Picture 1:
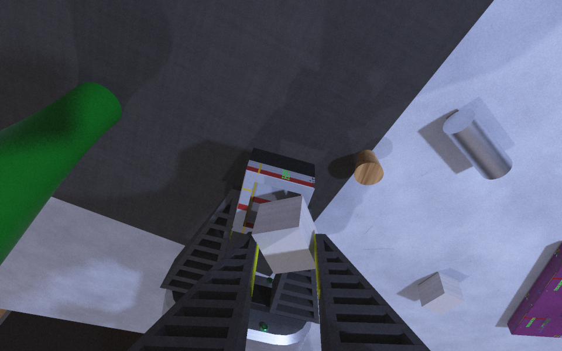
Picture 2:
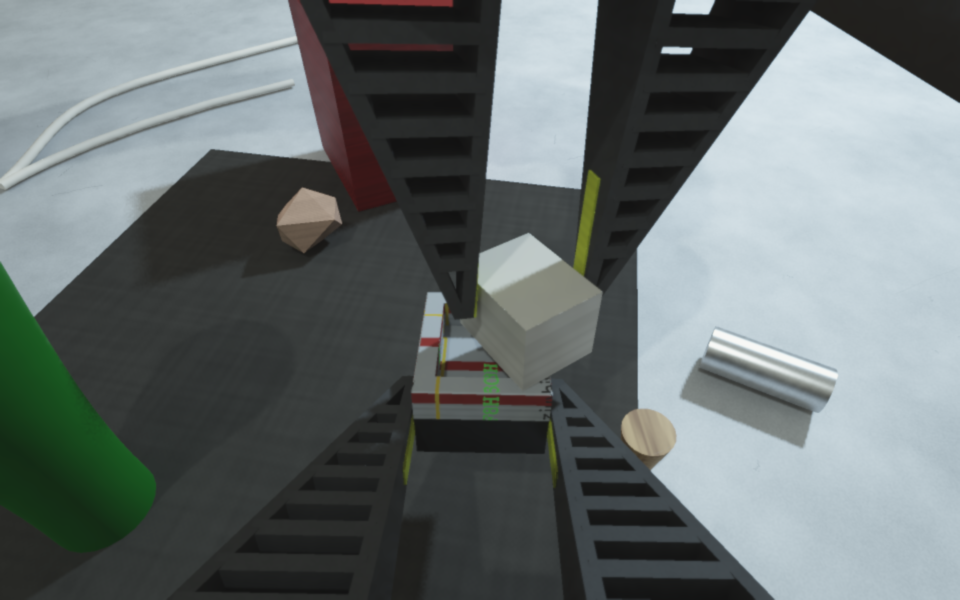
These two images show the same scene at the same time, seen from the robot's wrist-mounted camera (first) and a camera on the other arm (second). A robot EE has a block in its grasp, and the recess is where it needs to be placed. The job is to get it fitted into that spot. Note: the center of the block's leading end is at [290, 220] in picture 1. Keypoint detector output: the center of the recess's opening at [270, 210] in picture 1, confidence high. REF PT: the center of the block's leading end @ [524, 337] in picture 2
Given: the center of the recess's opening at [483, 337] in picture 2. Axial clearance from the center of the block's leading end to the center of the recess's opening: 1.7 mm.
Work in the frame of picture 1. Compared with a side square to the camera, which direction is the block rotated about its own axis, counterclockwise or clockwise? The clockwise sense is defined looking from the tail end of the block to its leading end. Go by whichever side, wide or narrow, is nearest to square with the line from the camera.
counterclockwise

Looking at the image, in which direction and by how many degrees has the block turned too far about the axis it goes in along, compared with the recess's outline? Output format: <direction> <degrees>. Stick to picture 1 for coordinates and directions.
counterclockwise 34.6

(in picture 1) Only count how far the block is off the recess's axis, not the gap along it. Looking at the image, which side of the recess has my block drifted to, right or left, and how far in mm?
Right, 11 mm

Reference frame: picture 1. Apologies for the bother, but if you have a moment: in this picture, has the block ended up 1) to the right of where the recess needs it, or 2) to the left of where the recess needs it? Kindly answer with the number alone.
1

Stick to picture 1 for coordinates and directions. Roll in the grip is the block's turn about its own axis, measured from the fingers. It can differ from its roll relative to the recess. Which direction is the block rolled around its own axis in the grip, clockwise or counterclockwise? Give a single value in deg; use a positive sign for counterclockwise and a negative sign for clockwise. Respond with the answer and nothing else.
+20.9

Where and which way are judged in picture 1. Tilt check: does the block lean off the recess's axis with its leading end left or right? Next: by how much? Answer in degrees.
right, 2.4 degrees

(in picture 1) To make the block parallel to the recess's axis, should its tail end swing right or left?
right

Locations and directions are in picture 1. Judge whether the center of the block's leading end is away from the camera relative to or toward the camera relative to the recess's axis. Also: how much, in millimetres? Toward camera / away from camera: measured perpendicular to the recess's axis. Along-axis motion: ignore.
away, 3 mm

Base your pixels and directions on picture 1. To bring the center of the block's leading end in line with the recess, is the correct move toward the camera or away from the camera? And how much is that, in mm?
toward, 3 mm

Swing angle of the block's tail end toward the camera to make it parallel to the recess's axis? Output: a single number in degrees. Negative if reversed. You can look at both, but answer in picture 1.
+4.5

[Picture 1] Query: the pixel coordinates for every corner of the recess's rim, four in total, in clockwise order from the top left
[254, 181], [301, 194], [285, 236], [242, 226]

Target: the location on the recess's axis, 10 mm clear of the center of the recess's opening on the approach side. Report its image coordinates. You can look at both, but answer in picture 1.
[268, 223]

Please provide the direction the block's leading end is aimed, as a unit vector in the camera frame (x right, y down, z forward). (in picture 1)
[0.12, -0.60, 0.79]

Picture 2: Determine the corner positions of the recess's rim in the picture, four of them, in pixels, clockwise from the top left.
[443, 302], [524, 304], [529, 378], [434, 376]

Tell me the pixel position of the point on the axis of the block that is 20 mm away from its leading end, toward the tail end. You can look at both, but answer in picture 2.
[527, 281]

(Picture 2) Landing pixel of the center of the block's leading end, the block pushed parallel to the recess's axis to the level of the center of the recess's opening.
[523, 341]

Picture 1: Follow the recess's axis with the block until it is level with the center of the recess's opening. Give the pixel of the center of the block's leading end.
[290, 218]
